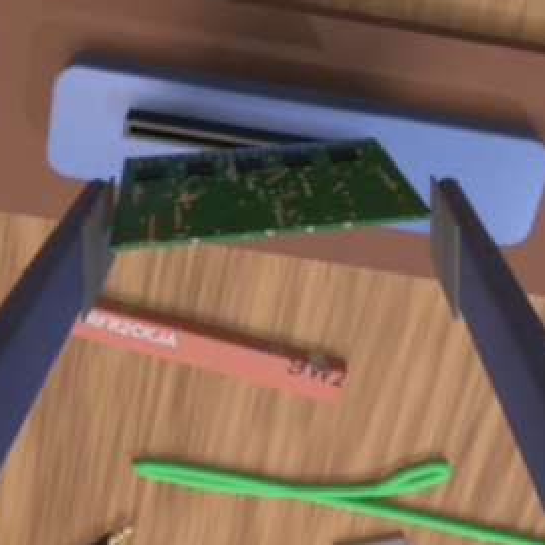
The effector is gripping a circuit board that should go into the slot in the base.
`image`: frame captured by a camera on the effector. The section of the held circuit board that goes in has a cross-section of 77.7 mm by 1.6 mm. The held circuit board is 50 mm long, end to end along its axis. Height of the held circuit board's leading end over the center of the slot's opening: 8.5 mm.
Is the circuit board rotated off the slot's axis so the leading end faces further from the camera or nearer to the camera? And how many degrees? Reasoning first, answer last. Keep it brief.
Leading end at (253, 149)
30 mm back along its center line: (266, 194)
If it were straight, that would be at (247, 213)
The difference has a component of 18.7 px nearer to the camera
At about 3.25 px/mm, that's 18.7 / 3.25 = 5.8 mm
Its rear end leans asin(5.8 / 30) = 11° that way, so its leading end points further from the camera
Answer: 11° further
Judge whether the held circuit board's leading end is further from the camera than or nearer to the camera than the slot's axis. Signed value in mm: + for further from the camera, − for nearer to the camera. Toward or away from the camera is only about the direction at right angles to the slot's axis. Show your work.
Leading end at (253, 149), slot at (251, 149)
Gap along the axis ≈ 8.5 mm
Pushed straight in, it lands at (254, 134)
Its miss has a component of 15.2 px nearer to the camera
Scale that way ≈ 2.76 px/mm
Offset = 15.2 / 2.76 = 5.5 mm
Answer: -5.5
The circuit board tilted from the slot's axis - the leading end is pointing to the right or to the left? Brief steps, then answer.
Leading end at (253, 149)
30 mm back along its center line: (266, 194)
If it were straight, that would be at (247, 213)
The difference has a component of 16.7 px to the right
At about 3.76 px/mm, that's 16.7 / 3.76 = 4.4 mm
Its rear end leans asin(4.4 / 30) = 8° that way, so its leading end points to the left
Answer: left
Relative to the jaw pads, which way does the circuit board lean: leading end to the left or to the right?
left
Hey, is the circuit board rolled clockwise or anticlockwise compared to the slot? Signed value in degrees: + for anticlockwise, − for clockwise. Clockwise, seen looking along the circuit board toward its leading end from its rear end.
+11
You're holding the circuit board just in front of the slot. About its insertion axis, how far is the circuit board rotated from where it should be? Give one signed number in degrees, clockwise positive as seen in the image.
-11°
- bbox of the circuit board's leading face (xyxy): [130, 137, 369, 162]
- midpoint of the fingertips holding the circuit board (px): (272, 216)
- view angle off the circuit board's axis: 23°
